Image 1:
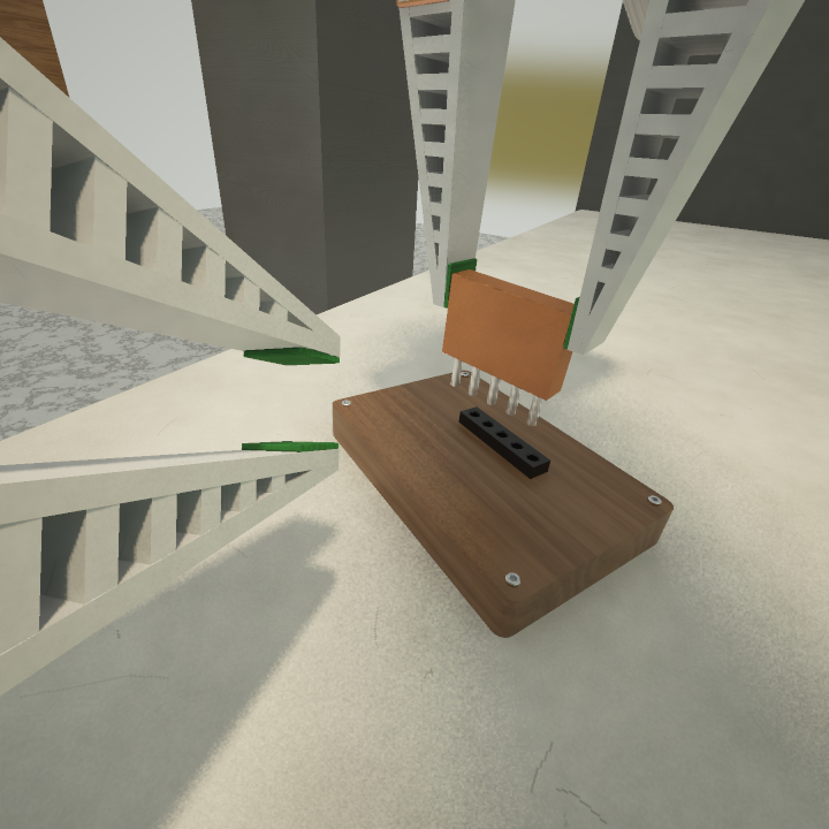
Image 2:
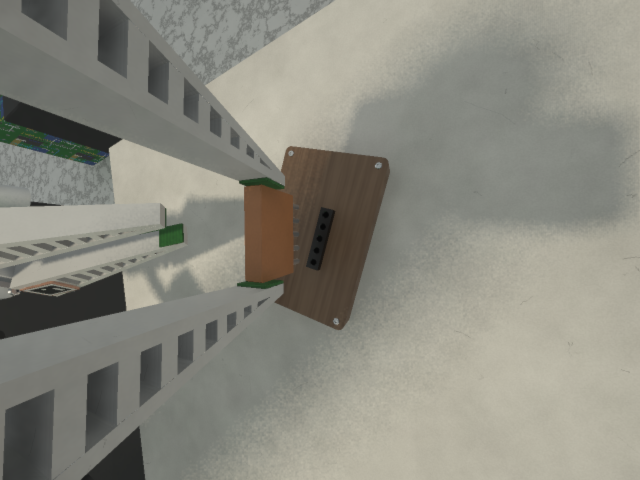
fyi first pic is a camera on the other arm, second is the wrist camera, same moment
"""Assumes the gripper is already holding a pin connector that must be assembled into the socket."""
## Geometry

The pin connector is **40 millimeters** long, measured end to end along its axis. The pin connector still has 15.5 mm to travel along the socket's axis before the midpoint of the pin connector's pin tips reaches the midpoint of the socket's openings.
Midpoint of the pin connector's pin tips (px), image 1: (491, 402)
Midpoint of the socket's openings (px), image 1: (502, 434)
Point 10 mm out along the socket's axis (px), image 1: (506, 411)
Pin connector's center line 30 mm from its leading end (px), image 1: (508, 320)
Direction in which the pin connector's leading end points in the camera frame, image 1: [-0.09, 0.83, 0.55]
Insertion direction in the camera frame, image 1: [-0.06, 0.85, 0.52]
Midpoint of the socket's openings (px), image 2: (319, 238)
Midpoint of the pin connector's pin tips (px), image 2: (297, 234)
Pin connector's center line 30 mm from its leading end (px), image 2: (266, 234)
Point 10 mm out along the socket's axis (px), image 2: (313, 238)
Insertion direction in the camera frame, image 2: [0.36, 0.02, 0.93]
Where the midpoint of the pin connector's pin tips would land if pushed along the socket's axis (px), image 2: (307, 235)
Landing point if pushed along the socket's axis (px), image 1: (484, 439)

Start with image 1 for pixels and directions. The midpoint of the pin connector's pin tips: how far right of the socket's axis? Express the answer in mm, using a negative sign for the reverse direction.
-5.8

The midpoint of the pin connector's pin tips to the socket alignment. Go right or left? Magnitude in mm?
Right, 5.8 mm

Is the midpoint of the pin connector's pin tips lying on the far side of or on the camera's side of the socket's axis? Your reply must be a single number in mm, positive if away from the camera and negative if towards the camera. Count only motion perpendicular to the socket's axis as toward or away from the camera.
-6.0

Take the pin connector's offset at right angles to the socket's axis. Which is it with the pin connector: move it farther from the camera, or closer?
Move it farther from the camera, 6.0 mm.

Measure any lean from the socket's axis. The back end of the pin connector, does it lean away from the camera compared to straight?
No

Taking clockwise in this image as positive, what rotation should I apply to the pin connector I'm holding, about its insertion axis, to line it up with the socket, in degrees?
+15°

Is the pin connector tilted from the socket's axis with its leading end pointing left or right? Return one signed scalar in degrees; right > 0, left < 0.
-2

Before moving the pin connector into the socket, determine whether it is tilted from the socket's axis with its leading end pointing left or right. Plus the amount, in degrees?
Left, 2°

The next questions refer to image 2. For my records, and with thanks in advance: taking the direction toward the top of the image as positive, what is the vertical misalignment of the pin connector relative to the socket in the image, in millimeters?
+1.5 mm
